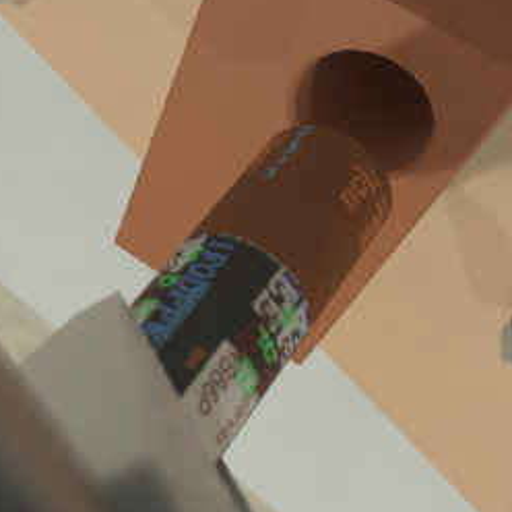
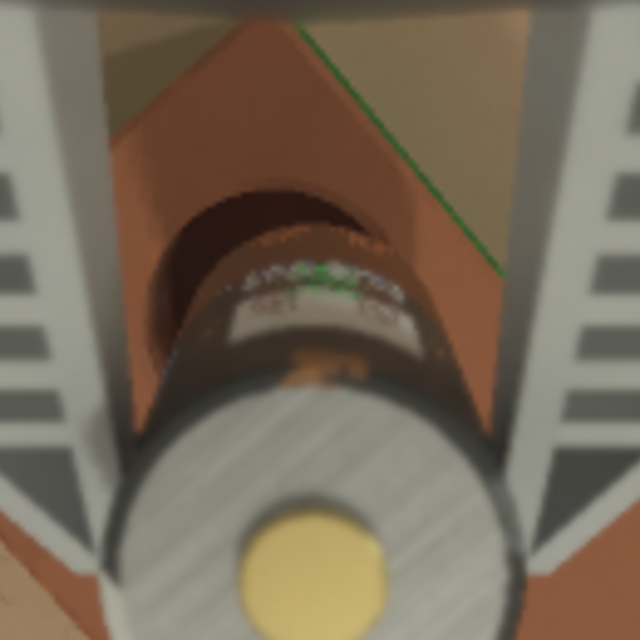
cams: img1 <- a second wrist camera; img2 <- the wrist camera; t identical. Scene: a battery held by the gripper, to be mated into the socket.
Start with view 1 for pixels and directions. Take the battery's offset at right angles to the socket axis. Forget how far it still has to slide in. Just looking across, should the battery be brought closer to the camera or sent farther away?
closer
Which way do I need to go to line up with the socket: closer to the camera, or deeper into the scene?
Closer to the camera.
